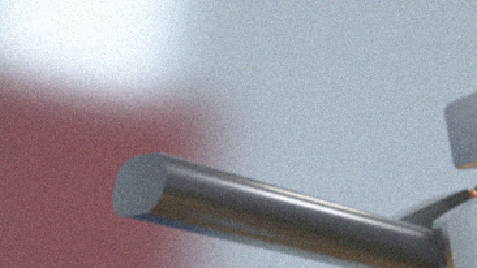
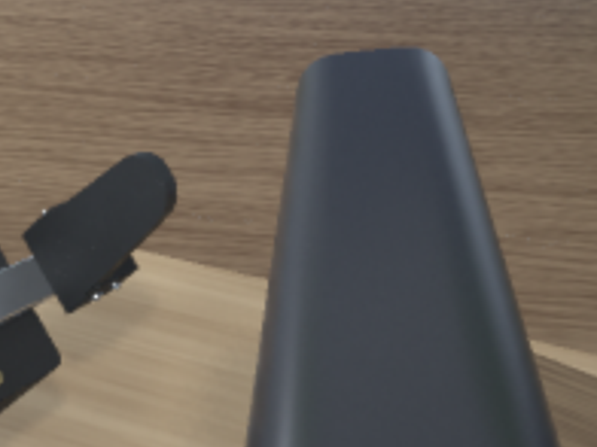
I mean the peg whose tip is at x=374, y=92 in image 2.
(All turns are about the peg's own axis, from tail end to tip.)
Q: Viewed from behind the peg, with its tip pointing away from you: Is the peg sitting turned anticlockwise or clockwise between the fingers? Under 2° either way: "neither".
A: Anticlockwise
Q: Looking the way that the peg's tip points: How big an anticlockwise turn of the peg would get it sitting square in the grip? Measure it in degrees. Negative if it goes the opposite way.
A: -4.5
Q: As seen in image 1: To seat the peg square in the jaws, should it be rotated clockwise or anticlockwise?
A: Anticlockwise
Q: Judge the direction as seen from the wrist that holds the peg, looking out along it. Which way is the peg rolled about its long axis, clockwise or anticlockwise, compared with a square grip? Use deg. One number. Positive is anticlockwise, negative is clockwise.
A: 4.5
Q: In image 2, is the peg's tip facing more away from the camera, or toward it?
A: Away
